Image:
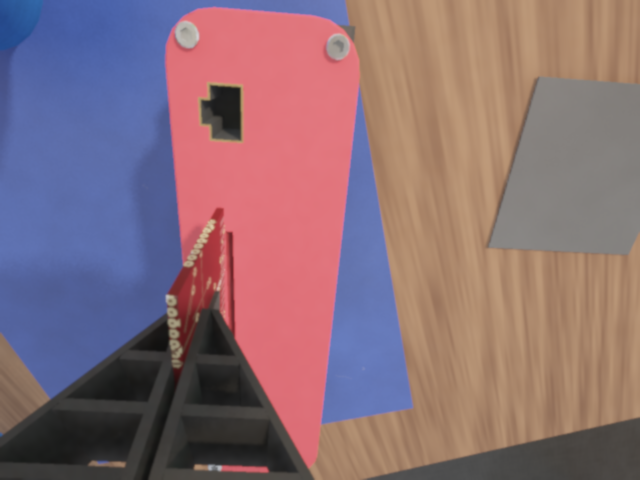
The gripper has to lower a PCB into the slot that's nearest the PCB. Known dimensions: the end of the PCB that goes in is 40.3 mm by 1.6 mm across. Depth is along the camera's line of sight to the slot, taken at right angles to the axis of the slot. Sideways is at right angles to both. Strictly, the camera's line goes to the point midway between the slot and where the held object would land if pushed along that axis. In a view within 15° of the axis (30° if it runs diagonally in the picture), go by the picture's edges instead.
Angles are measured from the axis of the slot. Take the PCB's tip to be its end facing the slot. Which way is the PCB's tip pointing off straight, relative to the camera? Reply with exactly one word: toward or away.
toward

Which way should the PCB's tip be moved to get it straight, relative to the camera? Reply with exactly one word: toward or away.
away

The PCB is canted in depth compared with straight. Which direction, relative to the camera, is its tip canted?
Toward the camera

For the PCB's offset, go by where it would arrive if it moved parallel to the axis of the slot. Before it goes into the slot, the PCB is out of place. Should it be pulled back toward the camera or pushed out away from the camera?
Pushed out

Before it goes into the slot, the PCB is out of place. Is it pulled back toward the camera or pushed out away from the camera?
Pulled back

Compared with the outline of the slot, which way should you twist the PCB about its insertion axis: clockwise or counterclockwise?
Twist it counterclockwise.

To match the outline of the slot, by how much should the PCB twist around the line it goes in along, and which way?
Anticlockwise, 2°.

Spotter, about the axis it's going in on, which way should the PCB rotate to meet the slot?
Counterclockwise
